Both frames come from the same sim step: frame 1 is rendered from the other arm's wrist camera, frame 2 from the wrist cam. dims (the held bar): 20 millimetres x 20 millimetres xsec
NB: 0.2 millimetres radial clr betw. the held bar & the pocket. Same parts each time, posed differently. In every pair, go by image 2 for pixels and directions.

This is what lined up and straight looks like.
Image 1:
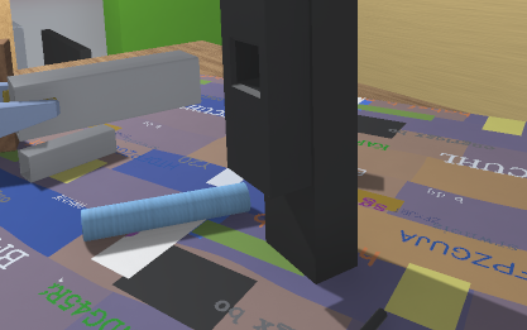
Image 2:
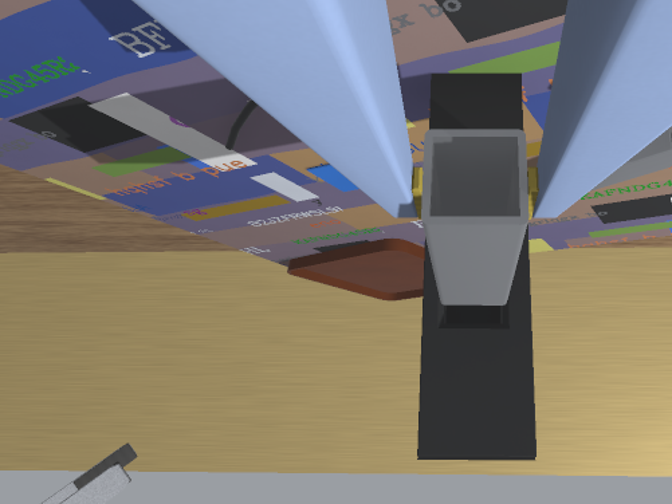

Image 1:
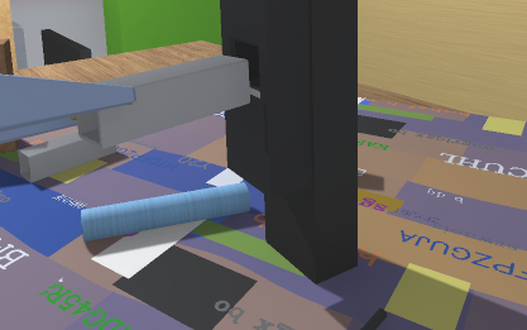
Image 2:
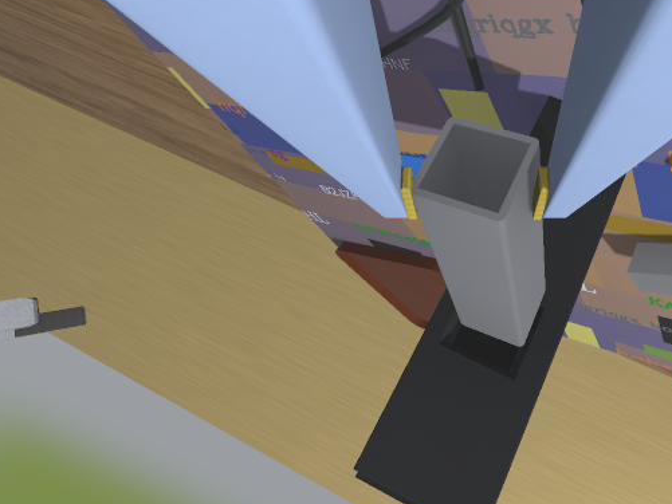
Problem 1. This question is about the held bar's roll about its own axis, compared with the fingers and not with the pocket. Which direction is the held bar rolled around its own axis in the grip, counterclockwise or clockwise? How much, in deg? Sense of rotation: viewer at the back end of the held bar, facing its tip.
Clockwise, 24°
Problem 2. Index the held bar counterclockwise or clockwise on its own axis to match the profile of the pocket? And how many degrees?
Clockwise, 1°
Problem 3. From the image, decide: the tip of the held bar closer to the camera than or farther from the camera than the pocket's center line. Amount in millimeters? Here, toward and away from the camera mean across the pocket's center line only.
Farther, 5.0 mm
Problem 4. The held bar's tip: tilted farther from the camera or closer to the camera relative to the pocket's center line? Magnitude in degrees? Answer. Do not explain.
Closer, 1°
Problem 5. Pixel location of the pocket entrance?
(492, 324)
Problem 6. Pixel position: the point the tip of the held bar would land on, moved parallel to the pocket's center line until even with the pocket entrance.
(501, 310)
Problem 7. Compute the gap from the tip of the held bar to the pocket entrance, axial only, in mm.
5.2 mm
